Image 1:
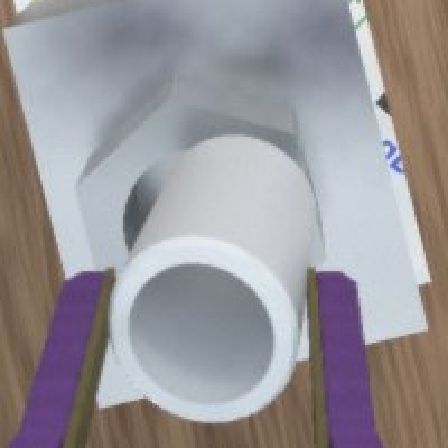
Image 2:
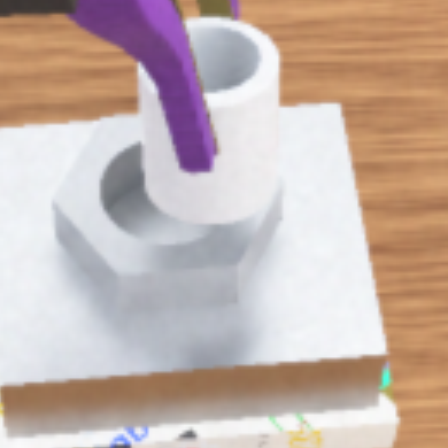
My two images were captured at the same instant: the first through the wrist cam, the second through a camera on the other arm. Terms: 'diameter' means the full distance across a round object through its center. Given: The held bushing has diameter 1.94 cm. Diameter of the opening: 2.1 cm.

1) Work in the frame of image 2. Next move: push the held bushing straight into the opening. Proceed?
No. Swing the held bushing's rear end 2 deg right and 8 deg toward the camera, pivoting on its leading end. Shift the held bushing 6.3 mm left and 6.5 mm away from the camera. Then slide it straight in.
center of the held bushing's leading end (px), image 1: (239, 211)
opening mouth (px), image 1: (200, 224)
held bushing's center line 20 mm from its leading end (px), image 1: (204, 323)
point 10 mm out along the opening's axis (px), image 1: (194, 267)
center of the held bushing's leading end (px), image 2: (211, 178)
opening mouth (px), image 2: (168, 189)
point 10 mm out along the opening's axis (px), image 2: (168, 145)
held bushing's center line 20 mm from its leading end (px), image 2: (208, 68)
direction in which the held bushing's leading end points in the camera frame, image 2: [0.04, 0.64, 0.77]
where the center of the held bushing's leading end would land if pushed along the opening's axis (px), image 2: (210, 223)
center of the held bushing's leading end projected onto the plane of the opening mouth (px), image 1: (241, 172)
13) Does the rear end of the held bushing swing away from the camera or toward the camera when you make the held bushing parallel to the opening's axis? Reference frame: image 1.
toward
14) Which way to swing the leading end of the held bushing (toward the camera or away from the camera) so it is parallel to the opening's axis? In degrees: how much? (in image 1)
away, 4 deg
